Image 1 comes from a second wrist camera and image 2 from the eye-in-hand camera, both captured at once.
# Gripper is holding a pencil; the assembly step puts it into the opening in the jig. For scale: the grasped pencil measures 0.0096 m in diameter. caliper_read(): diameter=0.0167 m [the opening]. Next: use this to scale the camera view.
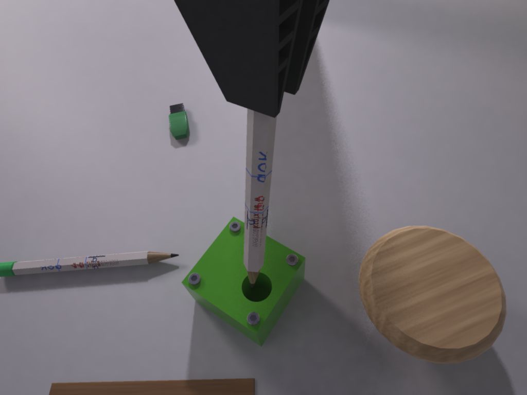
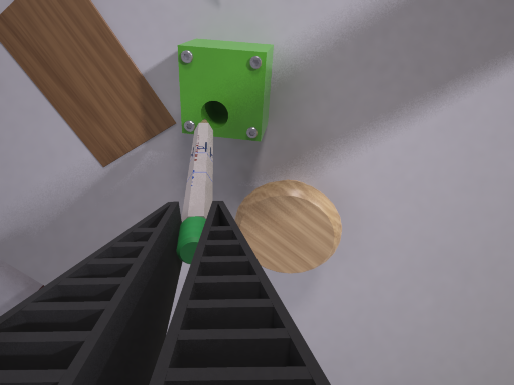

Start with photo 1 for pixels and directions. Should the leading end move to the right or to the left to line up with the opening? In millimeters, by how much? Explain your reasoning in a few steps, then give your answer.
Leading end at [252, 286], opening at [256, 286]
Gap along the axis ≈ 9.2 mm
Pushed straight in, it lands at [253, 292]
Its miss has a component of 4.3 px to the left
Scale that way ≈ 1.84 px/mm
Offset = 4.3 / 1.84 = 2.3 mm
Answer: Right, 2.3 mm

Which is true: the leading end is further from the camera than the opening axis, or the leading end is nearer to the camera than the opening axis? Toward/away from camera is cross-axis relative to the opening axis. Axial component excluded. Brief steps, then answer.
Photo 1: leading end at [252, 286], opening at [256, 286]
Photo 2: leading end at [204, 119], opening at [214, 114]
Let g be the gap along the axis, d the offset away from photo 1's camera, and s the offset to the right in photo 1
s ≈ -2.3 mm
In photo 1 it looks 0.7 mm out along the axis: 0.33 g + 0.94 d + 0.02 s = 0.7
In photo 2 it looks 5.7 mm out along the axis: 0.38 g - 0.92 d + 0.02 s = 5.7
Solving: g = 9.2 mm, d = -2.4 mm
Answer: Nearer

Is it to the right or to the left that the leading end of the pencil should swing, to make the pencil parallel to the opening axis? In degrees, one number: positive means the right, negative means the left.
10

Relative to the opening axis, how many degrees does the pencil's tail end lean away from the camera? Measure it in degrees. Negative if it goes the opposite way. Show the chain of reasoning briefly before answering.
Leading end at [252, 286]
50 mm back along its center line: [255, 223]
If it were straight, that would be at [240, 246]
The difference has a component of 19.4 px further from the camera
At about 2.15 px/mm, that's 19.4 / 2.15 = 9.0 mm
Its tail end leans asin(9.0 / 50) = 10° that way, so its leading end points nearer to the camera
Answer: 10
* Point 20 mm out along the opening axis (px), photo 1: [253, 273]
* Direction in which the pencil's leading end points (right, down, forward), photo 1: [-0.05, 0.71, 0.70]
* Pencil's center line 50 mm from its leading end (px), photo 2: [202, 152]
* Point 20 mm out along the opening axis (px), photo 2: [205, 125]
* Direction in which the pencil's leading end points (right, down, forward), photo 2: [-0.10, -0.47, 0.87]
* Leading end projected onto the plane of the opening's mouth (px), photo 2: [209, 114]

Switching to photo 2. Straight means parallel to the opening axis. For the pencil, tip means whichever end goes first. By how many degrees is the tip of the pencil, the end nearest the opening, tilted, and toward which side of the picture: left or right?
15° to the left

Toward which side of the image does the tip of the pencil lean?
Left
